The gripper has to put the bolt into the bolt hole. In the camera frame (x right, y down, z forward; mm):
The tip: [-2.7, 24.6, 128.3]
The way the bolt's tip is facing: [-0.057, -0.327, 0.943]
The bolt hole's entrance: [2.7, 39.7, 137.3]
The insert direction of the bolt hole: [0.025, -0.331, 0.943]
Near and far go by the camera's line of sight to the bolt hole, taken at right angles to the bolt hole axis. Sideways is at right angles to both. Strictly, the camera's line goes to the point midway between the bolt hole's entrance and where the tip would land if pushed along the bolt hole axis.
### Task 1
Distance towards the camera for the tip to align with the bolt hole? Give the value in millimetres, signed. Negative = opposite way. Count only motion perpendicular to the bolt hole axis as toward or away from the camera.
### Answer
-17
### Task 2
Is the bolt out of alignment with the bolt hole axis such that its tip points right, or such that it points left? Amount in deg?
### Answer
Left, 5 deg
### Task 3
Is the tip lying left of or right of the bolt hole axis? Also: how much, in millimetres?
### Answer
Left, 6 mm
